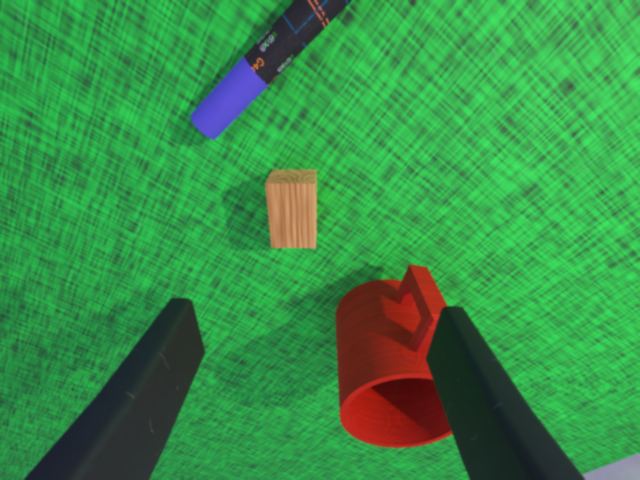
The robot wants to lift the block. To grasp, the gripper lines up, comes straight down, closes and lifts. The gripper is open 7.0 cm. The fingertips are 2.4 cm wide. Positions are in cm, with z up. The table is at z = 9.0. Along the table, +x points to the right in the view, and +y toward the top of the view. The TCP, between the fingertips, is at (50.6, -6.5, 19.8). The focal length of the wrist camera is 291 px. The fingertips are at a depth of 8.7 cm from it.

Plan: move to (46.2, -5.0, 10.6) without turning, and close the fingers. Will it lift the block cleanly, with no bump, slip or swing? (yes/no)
no

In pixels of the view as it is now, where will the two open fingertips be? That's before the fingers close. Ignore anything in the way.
(175, 179) and (302, 183)

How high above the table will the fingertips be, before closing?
1.6 cm
